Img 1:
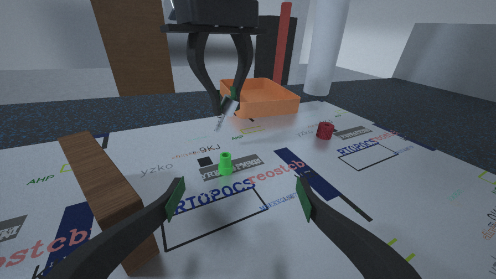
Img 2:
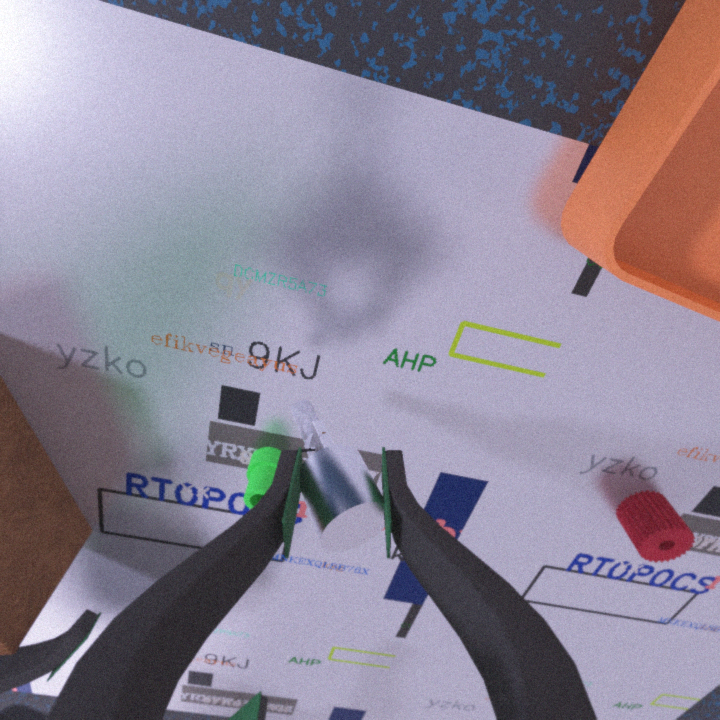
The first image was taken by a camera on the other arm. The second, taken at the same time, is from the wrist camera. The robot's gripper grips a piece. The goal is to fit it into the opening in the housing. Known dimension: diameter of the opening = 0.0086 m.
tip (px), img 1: [216, 131]
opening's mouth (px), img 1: [225, 154]
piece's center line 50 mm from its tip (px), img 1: [231, 99]
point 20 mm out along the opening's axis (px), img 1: [225, 140]
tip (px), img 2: [301, 407]
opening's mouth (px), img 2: [259, 501]
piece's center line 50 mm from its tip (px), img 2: [353, 521]
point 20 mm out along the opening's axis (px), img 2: [249, 540]
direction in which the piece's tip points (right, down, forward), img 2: [-0.39, -0.58, 0.72]
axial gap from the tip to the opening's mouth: 2 mm
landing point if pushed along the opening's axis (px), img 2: [301, 403]
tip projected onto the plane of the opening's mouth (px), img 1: [216, 132]
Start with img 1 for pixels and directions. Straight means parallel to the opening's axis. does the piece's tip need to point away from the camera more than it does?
yes
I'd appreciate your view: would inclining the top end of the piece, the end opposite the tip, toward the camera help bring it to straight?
Yes
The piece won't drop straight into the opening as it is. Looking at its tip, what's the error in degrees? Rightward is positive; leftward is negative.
-24°
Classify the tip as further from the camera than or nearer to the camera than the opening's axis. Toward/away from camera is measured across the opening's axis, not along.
further
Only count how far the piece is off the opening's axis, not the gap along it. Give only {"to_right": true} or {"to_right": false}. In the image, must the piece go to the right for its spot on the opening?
{"to_right": true}
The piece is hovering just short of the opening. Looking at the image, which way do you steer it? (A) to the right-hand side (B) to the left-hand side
A
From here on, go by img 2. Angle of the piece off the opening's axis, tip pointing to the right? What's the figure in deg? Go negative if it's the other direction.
-25
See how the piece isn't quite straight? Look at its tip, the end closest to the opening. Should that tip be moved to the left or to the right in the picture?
Right
